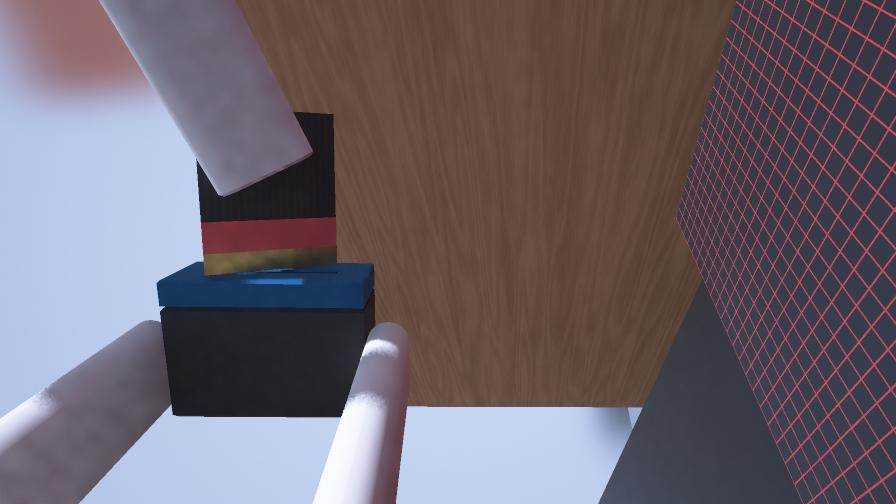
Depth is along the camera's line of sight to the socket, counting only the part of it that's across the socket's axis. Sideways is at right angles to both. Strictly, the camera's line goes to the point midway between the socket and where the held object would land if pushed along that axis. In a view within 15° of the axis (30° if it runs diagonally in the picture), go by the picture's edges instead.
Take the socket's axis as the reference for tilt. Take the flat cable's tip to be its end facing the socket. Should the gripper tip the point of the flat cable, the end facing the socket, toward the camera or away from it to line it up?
Away from it
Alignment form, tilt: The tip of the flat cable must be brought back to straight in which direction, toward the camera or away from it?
The tip must be brought back 2° away from the camera.
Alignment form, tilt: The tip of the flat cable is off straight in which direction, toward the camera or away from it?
The tip is off straight by 2° toward the camera.
